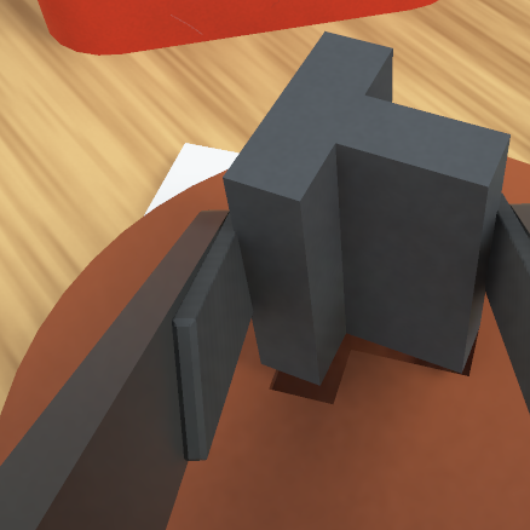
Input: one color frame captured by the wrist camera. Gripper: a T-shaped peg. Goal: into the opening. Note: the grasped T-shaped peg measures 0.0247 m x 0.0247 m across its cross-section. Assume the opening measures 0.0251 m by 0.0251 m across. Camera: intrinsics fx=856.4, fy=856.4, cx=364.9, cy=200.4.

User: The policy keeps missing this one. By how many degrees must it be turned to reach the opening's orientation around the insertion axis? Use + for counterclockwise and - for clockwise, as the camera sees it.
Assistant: 7°
